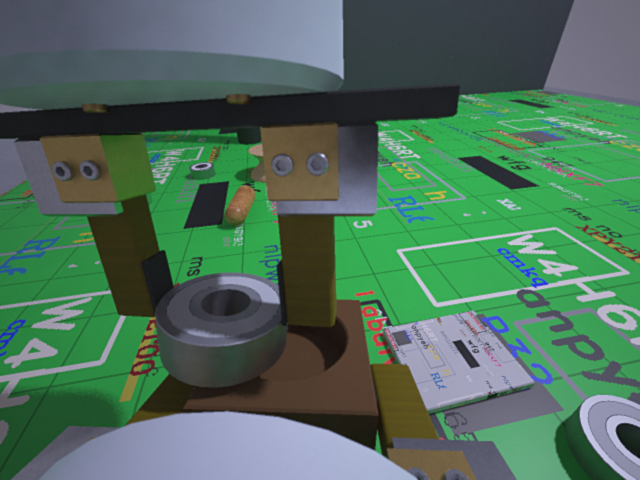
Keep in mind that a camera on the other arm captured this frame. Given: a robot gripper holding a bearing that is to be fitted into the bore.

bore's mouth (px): (290, 335)
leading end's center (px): (226, 338)
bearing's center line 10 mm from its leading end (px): (226, 312)
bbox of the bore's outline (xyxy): [232, 304, 346, 379]
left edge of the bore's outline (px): (232, 344)
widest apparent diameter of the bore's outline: 115 px
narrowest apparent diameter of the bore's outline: 74 px
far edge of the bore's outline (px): (283, 305)
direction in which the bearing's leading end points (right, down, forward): [-0.10, 0.93, 0.36]
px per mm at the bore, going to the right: 2.8
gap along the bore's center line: 4 mm
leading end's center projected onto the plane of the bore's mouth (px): (228, 348)
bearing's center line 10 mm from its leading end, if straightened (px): (223, 312)
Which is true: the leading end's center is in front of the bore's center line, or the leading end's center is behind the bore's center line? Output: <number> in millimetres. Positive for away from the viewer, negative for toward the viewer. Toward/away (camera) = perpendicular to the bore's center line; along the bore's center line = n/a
-2
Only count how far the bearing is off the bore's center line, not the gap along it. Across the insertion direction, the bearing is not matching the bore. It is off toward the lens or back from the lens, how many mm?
Toward the lens, 2 mm.
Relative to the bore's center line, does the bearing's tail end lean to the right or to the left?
right
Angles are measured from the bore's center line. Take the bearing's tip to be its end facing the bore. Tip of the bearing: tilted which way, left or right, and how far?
6° to the left
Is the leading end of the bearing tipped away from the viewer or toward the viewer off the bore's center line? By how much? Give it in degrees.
2° away
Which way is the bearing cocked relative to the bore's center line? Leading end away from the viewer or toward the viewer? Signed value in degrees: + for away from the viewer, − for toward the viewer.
+2
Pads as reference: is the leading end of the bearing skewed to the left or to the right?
left
